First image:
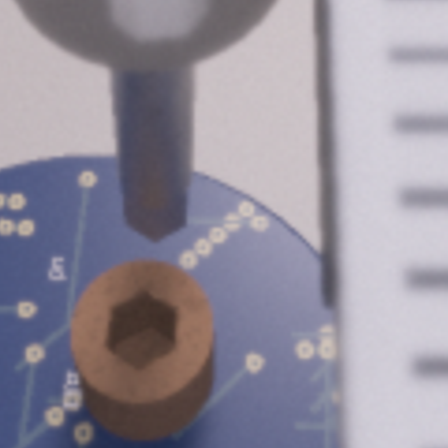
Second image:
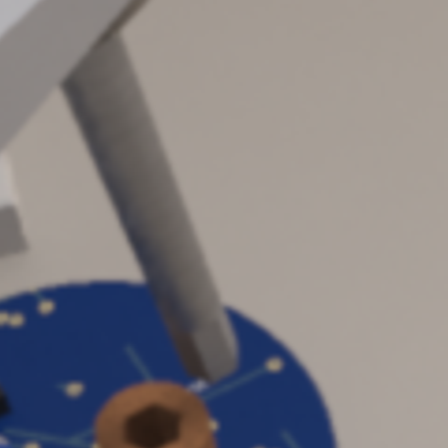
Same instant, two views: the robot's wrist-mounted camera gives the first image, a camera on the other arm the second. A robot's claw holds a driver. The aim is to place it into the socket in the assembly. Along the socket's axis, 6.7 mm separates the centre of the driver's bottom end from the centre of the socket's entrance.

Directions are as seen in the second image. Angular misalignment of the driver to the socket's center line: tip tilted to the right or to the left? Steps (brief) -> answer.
Tip at (212, 361)
30 mm back along its center line: (137, 175)
If it were straight, that would be at (169, 145)
The difference has a component of 38.4 px to the left
At about 10.23 px/mm, that's 38.4 / 10.23 = 3.8 mm
Its top leans asin(3.8 / 30) = 7° that way, so its tip points to the right
Answer: right

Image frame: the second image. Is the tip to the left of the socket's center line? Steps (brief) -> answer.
Tip at (212, 361), socket at (152, 426)
Gap along the axis ≈ 6.7 mm
Pushed straight in, it lands at (220, 401)
Its miss has a component of 72.9 px to the right
Scale that way ≈ 8.41 px/mm
Offset = 72.9 / 8.41 = 8.7 mm
Answer: no

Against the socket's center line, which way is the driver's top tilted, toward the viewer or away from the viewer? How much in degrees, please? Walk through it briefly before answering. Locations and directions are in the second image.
Tip at (212, 361)
30 mm back along its center line: (137, 175)
If it were straight, that would be at (169, 145)
The difference has a component of 20.1 px toward the viewer
At about 7.19 px/mm, that's 20.1 / 7.19 = 2.8 mm
Its top leans asin(2.8 / 30) = 5° that way, so its tip points away from the viewer
Answer: toward, 5 degrees
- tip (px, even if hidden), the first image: (156, 208)
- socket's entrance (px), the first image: (141, 328)
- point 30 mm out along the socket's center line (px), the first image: (121, 169)
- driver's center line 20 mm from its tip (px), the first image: (154, 129)
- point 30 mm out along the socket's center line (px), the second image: (99, 228)
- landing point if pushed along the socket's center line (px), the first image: (160, 241)

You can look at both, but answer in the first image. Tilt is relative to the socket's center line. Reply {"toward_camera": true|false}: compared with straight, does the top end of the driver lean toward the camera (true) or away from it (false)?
{"toward_camera": true}
